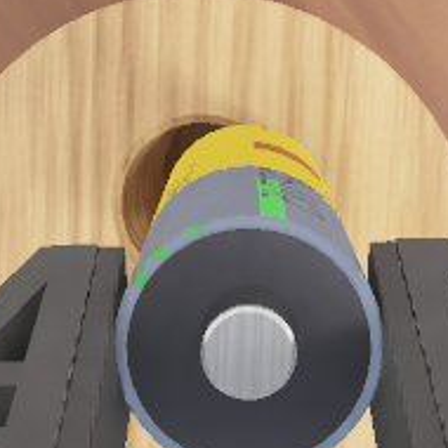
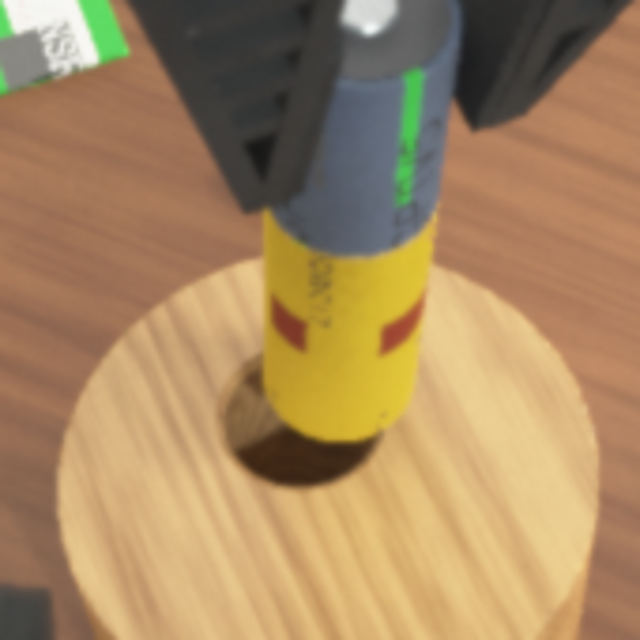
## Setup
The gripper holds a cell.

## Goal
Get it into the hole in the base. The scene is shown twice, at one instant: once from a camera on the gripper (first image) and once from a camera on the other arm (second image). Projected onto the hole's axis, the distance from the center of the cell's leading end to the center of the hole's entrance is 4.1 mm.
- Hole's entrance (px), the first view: [201, 205]
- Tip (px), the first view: [246, 205]
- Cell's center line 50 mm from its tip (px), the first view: [247, 301]
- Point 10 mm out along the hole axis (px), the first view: [191, 216]
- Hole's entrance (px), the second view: [301, 415]
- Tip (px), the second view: [339, 377]
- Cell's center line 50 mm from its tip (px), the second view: [357, 113]
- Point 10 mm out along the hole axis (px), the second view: [296, 372]
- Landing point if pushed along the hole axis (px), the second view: [340, 394]
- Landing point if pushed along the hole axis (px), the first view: [248, 201]
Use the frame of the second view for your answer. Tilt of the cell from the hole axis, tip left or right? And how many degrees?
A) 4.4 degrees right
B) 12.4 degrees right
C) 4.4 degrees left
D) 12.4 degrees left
C
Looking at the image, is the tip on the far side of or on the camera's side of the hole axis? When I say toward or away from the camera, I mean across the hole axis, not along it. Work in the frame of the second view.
Far side
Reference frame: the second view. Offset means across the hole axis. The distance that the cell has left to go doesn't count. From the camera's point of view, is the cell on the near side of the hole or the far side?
The far side.
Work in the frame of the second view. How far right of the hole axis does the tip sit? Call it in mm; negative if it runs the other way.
5.0
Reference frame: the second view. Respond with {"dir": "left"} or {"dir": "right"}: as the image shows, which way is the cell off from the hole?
{"dir": "right"}
